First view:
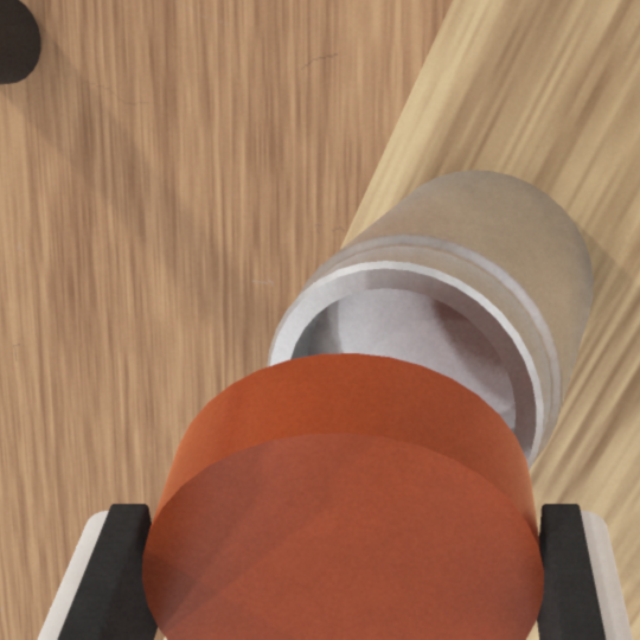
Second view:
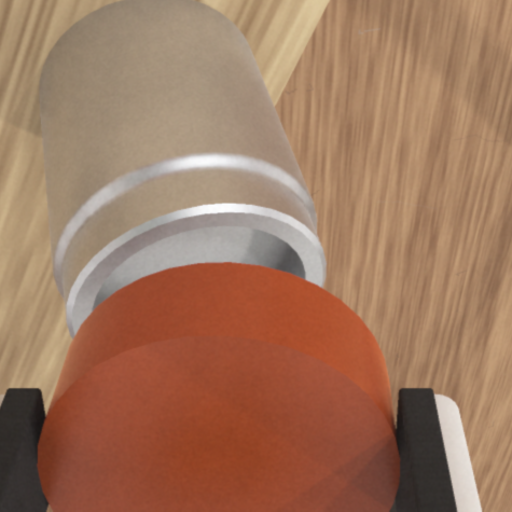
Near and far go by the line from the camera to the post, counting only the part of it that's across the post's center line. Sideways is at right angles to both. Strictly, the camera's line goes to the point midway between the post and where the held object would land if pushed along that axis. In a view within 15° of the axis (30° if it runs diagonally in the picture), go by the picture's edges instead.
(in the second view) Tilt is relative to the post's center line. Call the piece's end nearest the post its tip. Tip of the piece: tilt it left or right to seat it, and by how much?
Left by 14°
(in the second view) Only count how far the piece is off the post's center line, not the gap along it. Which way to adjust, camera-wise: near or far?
Far.
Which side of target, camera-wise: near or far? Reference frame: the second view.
Near.
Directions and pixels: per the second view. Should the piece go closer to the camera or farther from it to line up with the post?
Farther
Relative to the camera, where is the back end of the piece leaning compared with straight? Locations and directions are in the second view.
Toward the camera
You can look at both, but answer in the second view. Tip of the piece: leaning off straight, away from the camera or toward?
Away
